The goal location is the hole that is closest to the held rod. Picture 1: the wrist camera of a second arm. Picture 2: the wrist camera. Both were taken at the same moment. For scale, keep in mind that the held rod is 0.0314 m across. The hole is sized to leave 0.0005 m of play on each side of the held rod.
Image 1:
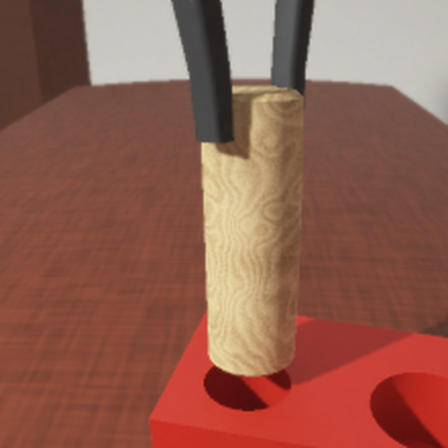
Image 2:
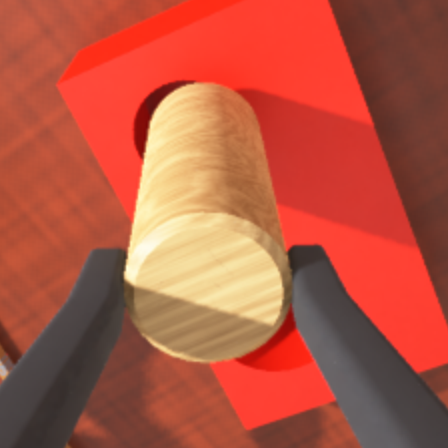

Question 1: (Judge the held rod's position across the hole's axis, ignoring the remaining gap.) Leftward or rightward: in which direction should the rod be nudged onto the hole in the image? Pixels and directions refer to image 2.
Leftward

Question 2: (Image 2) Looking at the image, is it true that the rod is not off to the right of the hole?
No

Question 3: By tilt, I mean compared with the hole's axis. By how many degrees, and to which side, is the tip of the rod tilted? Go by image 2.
3° to the left

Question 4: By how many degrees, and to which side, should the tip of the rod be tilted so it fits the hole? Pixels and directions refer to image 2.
3° to the right

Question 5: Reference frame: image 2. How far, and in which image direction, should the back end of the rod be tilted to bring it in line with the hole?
3° to the left

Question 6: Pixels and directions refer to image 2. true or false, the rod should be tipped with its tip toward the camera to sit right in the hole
true

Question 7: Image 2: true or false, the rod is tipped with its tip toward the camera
false

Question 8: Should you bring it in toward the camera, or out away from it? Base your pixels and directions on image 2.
Out away from it

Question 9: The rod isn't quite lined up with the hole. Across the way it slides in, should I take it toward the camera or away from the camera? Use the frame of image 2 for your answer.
away

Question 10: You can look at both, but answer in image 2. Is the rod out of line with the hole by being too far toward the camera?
Yes
